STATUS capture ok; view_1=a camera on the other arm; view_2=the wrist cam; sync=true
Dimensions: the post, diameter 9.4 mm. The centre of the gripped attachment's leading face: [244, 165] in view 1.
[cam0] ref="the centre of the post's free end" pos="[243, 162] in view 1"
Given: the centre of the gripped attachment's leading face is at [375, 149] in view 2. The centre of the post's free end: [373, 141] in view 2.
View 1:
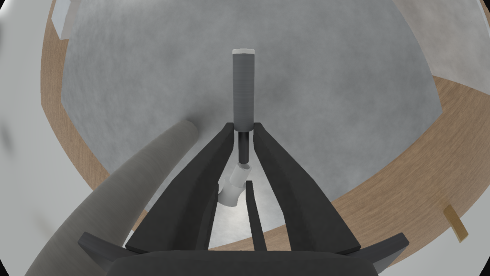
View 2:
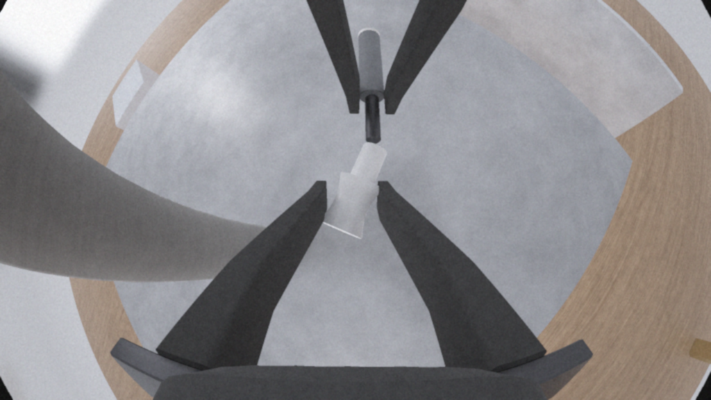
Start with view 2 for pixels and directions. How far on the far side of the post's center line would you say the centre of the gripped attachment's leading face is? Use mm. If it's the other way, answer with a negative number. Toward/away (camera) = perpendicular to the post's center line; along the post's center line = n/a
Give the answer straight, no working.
+1

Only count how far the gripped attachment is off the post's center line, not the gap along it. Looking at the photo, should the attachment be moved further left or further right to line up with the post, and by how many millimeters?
Further left, 1 mm

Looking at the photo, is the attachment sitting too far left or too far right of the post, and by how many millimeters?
Too far right, 1 mm

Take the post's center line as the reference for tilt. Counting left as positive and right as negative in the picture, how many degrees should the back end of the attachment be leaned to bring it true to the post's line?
-23°

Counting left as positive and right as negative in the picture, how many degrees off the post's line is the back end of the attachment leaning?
23°
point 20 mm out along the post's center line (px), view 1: [243, 179]
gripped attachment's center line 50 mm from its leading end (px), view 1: [227, 200]
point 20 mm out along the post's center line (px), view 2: [374, 173]
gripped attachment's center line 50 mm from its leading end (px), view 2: [341, 226]
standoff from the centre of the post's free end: 4 mm
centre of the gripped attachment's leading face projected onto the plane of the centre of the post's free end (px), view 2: [375, 142]
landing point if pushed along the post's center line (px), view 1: [244, 161]

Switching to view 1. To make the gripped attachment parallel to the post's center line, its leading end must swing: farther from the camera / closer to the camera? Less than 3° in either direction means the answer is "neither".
neither
